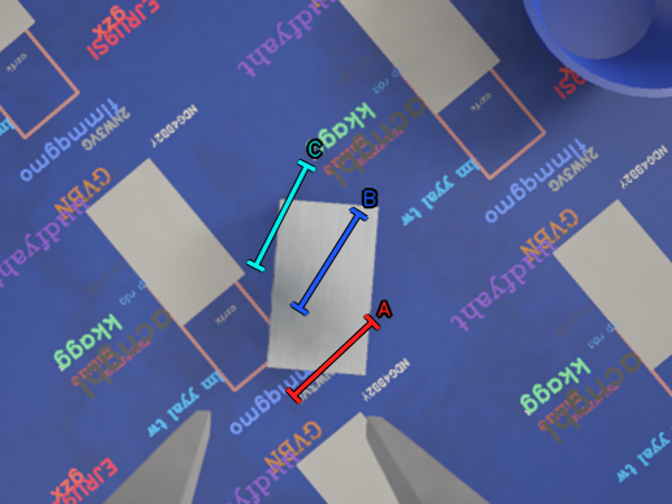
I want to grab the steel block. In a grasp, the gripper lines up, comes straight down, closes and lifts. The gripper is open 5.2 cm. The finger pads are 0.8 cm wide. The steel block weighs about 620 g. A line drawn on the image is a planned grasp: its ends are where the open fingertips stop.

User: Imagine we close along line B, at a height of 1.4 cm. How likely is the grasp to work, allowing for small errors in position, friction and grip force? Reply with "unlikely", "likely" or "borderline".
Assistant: unlikely
